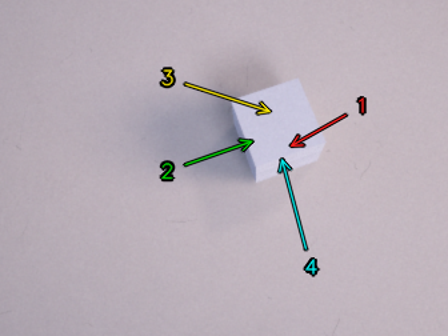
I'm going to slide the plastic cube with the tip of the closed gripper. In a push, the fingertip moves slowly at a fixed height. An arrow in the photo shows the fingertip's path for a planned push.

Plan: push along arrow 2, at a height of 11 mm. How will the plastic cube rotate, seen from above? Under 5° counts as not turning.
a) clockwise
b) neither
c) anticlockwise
b
